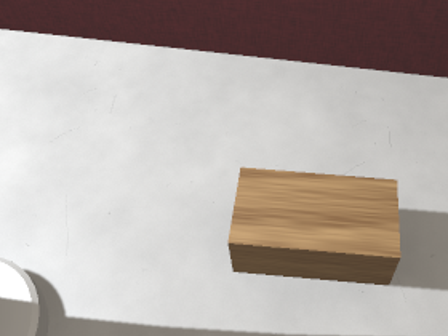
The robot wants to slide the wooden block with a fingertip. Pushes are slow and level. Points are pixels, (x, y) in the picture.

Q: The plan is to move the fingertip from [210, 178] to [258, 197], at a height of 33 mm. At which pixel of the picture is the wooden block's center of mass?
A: [314, 226]

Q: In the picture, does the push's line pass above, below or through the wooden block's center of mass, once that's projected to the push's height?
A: Through it

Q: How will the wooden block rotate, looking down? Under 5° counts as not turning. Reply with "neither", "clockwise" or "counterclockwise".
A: neither
